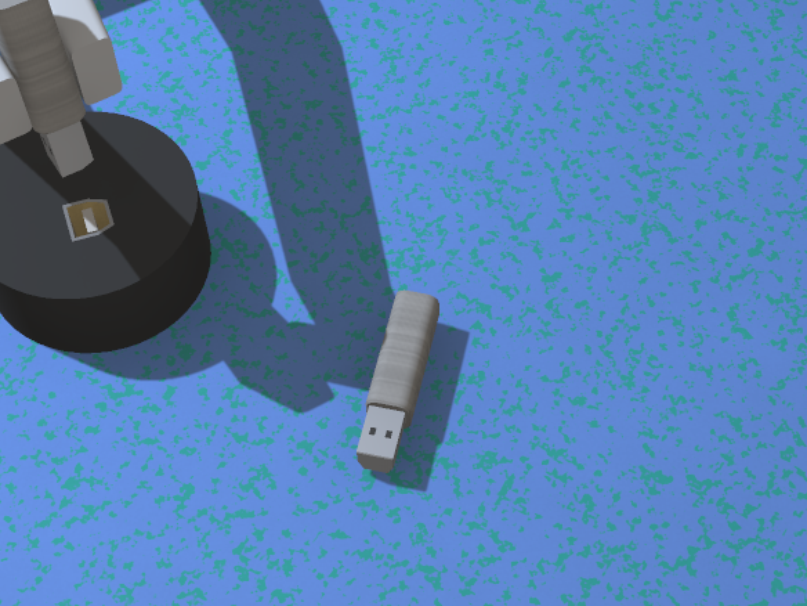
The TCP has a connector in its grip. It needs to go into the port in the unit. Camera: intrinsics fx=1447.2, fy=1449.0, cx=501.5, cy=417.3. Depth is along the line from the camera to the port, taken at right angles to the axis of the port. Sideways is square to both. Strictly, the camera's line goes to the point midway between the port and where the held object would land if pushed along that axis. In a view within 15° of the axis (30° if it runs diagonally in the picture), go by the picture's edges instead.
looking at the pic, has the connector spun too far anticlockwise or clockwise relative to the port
anticlockwise

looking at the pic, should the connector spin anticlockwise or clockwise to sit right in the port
clockwise

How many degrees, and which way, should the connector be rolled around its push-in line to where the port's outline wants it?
12° clockwise.

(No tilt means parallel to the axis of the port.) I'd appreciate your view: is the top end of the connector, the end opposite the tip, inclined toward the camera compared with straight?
No

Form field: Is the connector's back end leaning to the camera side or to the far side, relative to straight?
The back end leans 10° to the far side.

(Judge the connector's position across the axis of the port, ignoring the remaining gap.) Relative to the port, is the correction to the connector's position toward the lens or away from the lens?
Away from the lens

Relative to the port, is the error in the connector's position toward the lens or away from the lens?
Toward the lens

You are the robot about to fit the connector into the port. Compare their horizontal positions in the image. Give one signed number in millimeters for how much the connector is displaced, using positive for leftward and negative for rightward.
-0.6 mm

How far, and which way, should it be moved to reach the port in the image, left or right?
0.6 mm left

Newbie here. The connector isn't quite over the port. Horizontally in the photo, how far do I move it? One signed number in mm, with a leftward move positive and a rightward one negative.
+0.6 mm
